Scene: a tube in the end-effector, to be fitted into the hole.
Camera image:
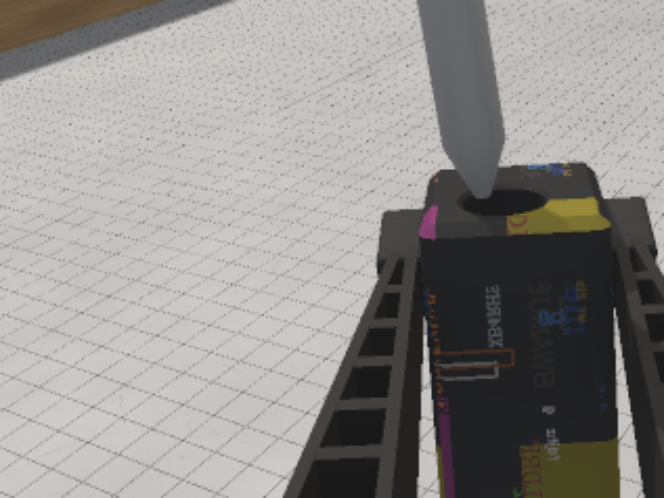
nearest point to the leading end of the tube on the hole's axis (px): [503, 197]
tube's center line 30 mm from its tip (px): [455, 29]
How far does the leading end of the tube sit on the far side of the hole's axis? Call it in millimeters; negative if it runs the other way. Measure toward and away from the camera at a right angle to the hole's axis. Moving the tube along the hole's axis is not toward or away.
1.5
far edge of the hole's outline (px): [502, 185]
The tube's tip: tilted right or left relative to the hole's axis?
right
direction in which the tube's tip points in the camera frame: [0.15, 0.95, 0.26]
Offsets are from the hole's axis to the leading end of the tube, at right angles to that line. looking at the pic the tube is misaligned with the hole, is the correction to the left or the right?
to the right
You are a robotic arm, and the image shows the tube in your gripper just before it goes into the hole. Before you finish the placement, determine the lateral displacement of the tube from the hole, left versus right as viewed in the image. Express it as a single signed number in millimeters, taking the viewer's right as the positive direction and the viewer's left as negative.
-3.6 mm
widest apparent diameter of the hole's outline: 85 px
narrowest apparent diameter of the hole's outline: 29 px
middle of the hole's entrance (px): [503, 198]
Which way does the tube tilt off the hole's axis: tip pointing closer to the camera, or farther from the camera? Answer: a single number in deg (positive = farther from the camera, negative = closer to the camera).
2
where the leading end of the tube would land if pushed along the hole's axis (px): [483, 197]
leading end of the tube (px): [483, 195]
